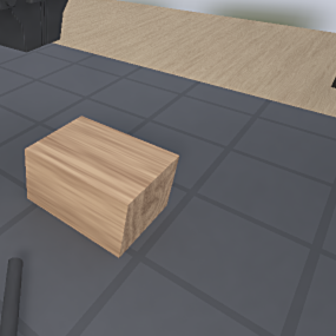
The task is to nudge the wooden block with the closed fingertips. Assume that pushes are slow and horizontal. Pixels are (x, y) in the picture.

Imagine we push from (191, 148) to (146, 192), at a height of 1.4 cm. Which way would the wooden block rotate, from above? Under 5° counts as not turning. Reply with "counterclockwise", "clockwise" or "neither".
clockwise
